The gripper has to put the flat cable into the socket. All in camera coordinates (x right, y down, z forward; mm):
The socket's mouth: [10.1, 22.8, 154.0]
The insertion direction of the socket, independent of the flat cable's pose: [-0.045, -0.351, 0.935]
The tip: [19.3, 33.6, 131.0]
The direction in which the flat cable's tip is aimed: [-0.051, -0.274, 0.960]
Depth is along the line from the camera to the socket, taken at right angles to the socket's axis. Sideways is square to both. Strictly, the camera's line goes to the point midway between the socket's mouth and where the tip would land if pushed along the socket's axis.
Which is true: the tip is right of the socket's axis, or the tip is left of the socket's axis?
right
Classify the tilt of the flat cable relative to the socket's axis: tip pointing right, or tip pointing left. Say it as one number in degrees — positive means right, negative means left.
-2
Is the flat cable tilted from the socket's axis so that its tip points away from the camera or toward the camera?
away
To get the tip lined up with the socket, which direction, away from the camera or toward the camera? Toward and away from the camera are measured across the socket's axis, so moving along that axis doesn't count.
toward
